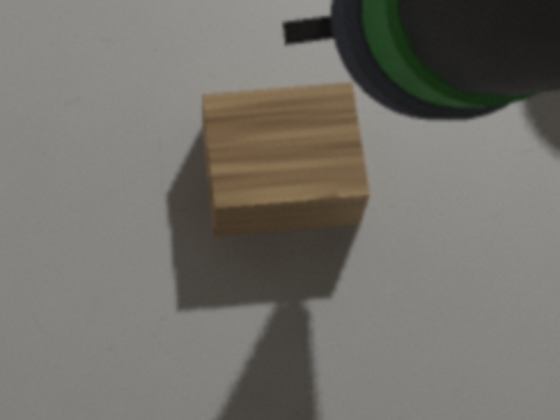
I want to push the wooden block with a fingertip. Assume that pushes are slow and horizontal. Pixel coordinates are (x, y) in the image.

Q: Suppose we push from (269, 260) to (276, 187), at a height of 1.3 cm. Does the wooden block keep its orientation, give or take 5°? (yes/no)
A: yes
